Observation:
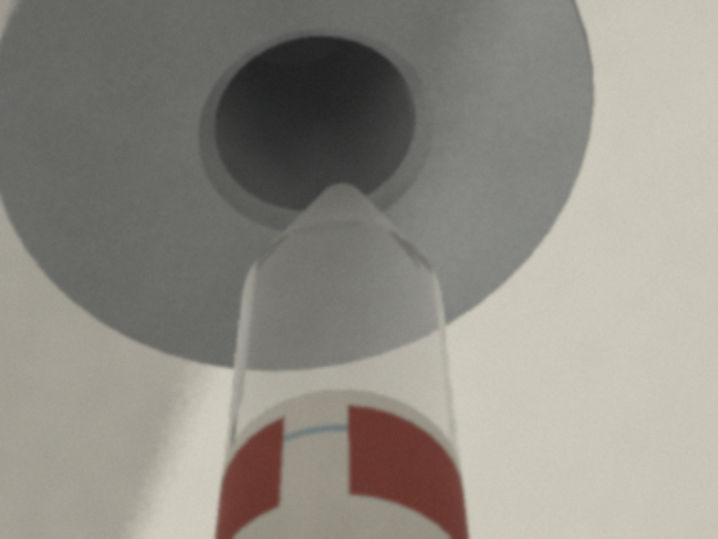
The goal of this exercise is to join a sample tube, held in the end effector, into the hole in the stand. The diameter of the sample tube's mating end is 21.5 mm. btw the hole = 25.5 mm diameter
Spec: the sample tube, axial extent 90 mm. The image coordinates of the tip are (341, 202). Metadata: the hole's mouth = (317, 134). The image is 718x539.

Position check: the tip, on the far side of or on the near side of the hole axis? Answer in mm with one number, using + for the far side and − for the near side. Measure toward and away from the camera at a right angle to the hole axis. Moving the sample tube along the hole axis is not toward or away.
6.0
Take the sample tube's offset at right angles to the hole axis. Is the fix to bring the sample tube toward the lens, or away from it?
Toward the lens, 6.0 mm.
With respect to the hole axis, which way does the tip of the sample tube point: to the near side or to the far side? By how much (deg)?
3 degrees to the far side
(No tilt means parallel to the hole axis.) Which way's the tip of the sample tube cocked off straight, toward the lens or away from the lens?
Away
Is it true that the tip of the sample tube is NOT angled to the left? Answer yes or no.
yes
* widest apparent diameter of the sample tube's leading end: 44 px
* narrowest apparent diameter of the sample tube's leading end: 38 px
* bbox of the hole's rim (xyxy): [214, 43, 417, 220]
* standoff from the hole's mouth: 6.4 mm
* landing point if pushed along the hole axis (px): (336, 172)
